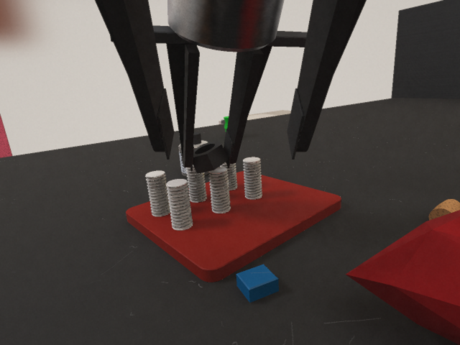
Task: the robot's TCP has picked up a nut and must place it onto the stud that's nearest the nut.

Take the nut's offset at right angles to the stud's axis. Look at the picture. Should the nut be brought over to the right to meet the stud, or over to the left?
right

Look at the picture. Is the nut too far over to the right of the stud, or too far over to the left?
left

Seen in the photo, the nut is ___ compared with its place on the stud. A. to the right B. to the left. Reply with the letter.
B

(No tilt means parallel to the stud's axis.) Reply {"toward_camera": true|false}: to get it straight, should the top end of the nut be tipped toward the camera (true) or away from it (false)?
{"toward_camera": false}

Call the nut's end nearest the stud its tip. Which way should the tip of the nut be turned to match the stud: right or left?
Left

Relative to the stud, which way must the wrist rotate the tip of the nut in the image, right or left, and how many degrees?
Left, 18 degrees

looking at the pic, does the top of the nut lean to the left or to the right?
left
